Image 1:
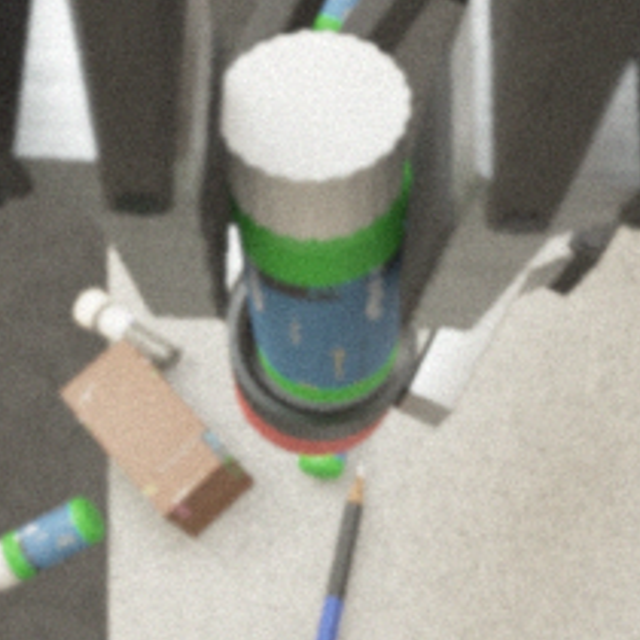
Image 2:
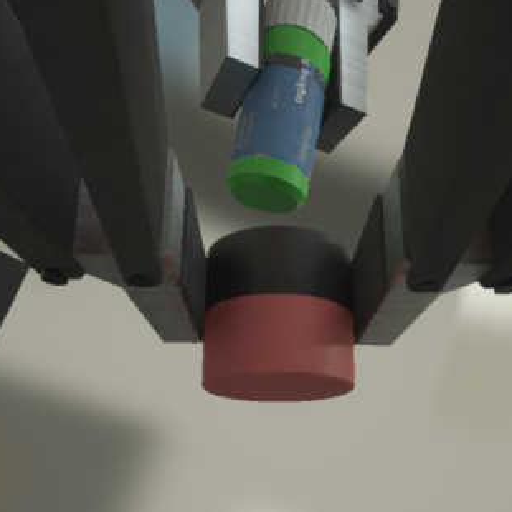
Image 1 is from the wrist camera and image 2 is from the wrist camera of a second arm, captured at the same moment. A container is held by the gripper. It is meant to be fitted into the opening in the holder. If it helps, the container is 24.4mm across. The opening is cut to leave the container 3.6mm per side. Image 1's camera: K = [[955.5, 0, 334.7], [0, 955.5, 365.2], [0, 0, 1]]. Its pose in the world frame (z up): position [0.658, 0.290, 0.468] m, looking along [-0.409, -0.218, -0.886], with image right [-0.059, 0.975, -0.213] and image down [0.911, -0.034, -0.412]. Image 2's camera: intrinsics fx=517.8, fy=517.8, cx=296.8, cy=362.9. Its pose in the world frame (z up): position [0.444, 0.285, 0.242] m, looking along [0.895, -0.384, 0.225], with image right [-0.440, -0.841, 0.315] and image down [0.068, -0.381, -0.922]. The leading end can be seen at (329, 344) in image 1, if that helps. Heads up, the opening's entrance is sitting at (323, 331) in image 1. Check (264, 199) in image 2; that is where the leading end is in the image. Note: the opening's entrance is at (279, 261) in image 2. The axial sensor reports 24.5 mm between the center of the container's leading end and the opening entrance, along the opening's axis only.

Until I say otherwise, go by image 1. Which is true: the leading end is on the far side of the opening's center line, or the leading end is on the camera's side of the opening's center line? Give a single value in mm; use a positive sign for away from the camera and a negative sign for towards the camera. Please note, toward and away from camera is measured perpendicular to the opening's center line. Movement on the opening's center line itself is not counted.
-10.0
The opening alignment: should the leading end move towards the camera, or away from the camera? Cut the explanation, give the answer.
Away
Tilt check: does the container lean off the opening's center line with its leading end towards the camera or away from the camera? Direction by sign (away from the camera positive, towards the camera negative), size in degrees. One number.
-11
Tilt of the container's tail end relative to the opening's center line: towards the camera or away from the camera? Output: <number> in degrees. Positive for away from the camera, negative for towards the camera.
+11
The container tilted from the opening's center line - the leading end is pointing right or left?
Right
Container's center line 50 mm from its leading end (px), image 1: (316, 160)
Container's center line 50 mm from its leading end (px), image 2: (294, 48)
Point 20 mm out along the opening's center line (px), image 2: (279, 196)
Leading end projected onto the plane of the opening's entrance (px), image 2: (263, 274)
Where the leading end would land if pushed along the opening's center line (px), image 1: (321, 379)
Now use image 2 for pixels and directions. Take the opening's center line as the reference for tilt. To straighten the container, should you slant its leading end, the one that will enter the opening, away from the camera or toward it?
toward
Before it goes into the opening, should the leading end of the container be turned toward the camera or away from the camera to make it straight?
toward
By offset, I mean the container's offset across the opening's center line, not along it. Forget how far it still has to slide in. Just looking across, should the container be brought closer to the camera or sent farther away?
closer
